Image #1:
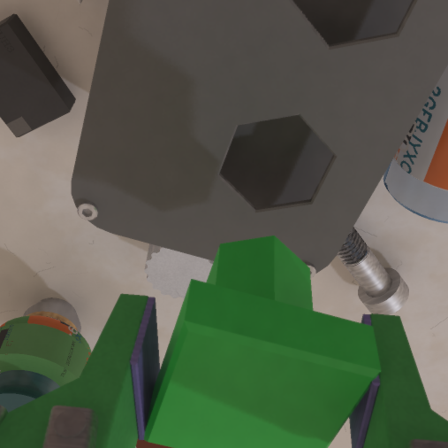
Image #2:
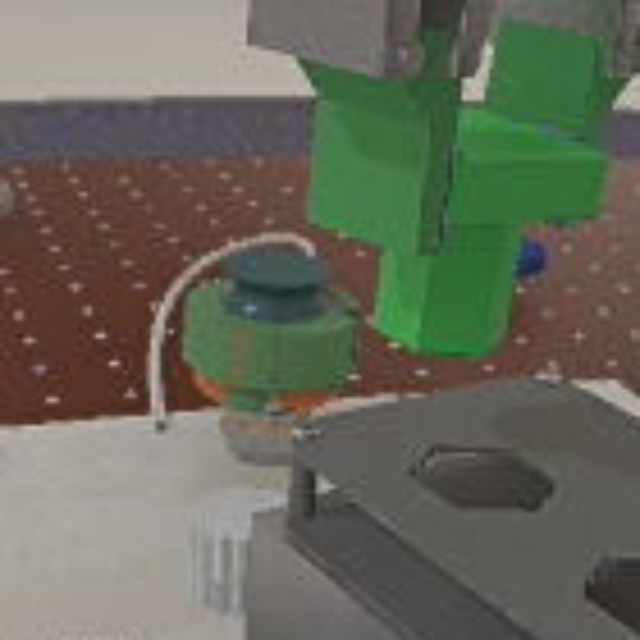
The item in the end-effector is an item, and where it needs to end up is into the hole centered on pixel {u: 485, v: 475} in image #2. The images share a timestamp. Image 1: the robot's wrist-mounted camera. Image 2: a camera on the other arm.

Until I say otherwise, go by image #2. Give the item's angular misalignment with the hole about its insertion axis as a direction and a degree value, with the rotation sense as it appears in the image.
anticlockwise 2 deg

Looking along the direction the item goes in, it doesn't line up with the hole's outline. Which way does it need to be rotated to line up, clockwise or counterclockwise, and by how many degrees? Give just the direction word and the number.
clockwise 2

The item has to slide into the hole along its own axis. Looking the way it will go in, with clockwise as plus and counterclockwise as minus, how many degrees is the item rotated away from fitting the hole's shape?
-2°

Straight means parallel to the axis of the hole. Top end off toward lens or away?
away

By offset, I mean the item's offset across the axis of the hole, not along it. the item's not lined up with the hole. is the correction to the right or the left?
to the right

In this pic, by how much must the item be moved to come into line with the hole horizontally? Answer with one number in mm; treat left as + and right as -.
-11 mm

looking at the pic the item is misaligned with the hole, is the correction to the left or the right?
to the right

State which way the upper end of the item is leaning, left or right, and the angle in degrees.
Right, 2 degrees

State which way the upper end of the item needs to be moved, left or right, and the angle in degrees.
Left, 2 degrees

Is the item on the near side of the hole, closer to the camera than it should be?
No

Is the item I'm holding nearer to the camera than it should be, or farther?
It's farther than it should be.
